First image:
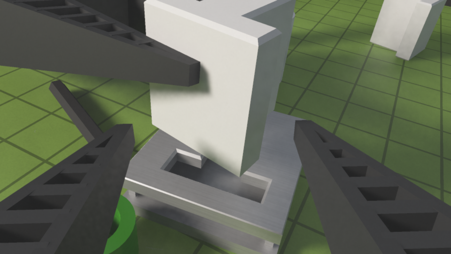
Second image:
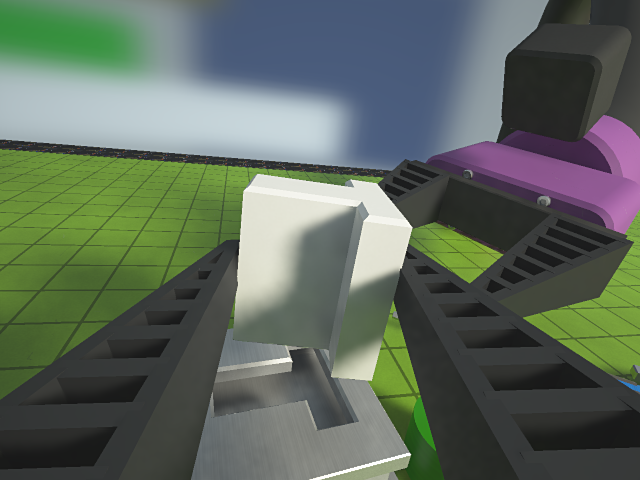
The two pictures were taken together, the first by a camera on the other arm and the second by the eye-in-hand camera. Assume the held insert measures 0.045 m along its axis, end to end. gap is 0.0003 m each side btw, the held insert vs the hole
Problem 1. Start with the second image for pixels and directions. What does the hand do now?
Turn the held insert 17.0° counterclockwise, as seen from its top. Shift the held insert 6.0 mm left and 2.0 mm to the near side. Then slide it straight in.
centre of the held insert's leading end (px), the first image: (227, 125)
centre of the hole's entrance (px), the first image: (228, 152)
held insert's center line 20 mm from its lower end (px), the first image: (232, 77)
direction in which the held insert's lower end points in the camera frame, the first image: [-0.07, 0.79, 0.61]
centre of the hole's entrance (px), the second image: (275, 380)
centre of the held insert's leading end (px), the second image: (300, 332)
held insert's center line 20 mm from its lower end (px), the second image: (309, 274)
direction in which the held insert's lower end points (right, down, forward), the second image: [-0.15, 0.92, 0.37]
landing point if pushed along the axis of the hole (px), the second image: (294, 377)
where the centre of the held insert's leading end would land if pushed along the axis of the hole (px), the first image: (223, 162)
